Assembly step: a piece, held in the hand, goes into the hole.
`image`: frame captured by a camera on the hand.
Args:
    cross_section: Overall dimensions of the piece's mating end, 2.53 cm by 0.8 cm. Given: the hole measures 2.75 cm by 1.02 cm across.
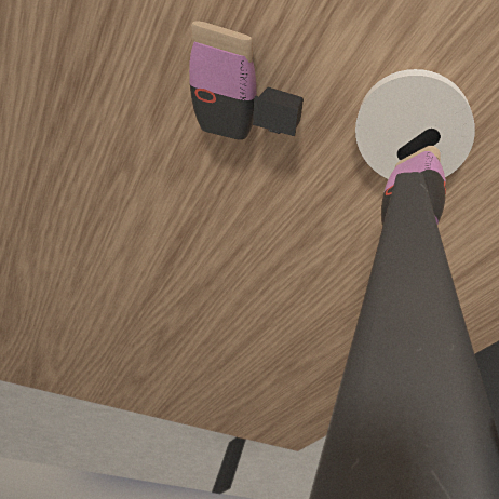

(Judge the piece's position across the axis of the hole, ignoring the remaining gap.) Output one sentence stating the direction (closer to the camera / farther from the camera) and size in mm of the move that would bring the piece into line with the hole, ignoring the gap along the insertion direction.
Move it 2 mm farther from the camera.

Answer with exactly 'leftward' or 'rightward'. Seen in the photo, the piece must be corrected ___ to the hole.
rightward

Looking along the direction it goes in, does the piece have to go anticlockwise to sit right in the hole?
Yes

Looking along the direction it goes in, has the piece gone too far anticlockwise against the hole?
No

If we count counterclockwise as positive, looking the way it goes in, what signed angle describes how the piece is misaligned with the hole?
-5°

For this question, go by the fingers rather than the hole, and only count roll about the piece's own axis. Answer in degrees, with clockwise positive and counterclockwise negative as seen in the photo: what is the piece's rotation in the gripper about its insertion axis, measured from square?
-29°

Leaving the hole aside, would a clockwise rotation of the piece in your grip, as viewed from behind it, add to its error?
No

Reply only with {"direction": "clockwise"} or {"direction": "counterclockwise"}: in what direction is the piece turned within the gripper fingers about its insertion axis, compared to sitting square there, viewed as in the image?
{"direction": "counterclockwise"}
